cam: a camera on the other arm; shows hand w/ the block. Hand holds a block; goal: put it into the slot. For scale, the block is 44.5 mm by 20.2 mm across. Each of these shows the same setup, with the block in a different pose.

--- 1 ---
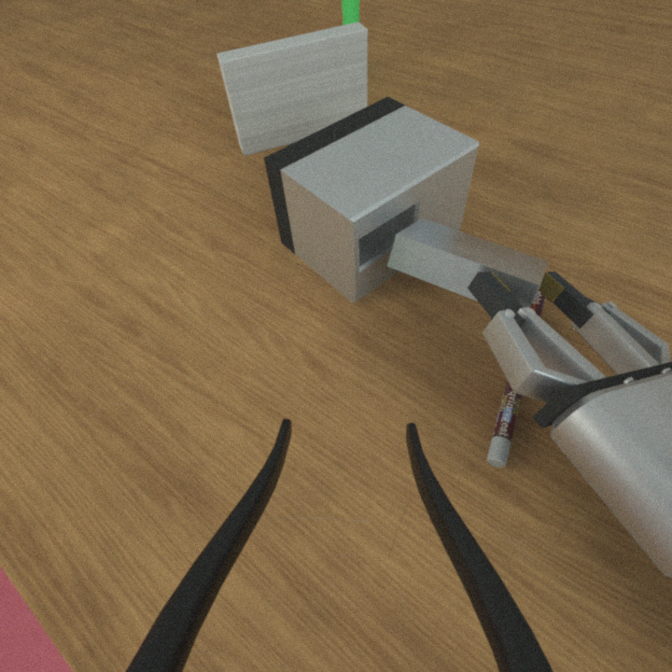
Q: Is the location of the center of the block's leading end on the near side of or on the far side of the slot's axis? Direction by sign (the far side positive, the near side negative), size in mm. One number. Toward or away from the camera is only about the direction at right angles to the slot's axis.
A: -3.3
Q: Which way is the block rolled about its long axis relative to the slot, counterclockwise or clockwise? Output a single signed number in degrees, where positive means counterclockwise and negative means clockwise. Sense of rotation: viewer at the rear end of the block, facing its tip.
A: -25
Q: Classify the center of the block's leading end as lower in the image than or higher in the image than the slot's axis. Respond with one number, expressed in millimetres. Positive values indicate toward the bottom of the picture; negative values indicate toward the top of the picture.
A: -3.1
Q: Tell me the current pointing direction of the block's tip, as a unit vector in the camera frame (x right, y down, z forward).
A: [-0.86, -0.40, 0.31]

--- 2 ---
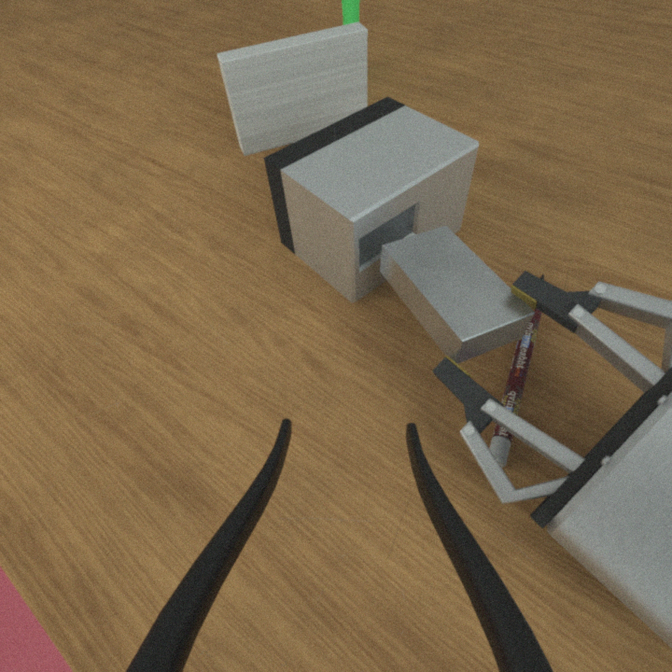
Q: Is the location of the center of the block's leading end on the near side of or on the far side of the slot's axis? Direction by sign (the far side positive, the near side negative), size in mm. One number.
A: 0.7
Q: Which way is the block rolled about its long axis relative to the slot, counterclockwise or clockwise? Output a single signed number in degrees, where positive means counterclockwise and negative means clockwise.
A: -4
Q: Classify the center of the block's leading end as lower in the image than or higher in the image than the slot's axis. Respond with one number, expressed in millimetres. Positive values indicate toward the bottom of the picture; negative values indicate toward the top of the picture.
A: -2.4
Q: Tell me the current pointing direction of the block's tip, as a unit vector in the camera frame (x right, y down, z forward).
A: [-0.41, -0.69, 0.59]

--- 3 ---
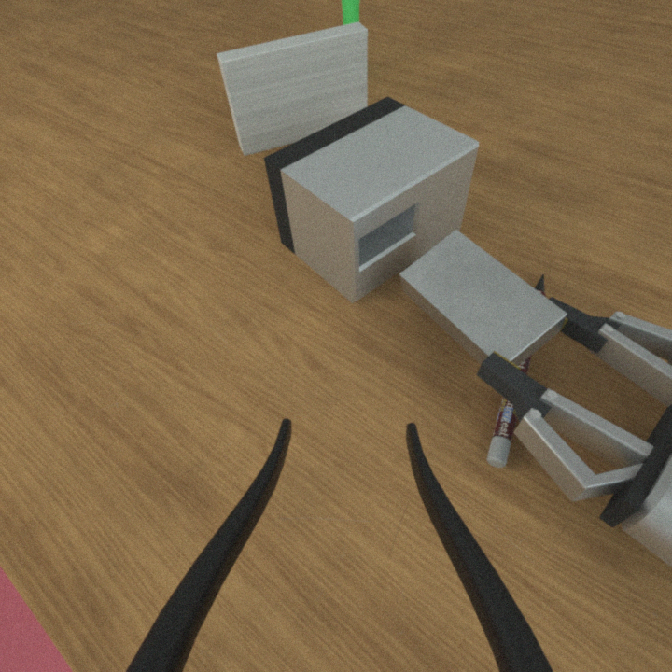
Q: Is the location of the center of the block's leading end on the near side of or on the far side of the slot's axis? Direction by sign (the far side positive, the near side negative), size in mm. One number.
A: 6.8
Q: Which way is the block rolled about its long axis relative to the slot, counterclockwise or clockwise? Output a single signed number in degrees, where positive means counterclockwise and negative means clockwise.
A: 15
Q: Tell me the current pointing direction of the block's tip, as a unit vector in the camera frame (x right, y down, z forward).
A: [-0.57, -0.65, 0.50]
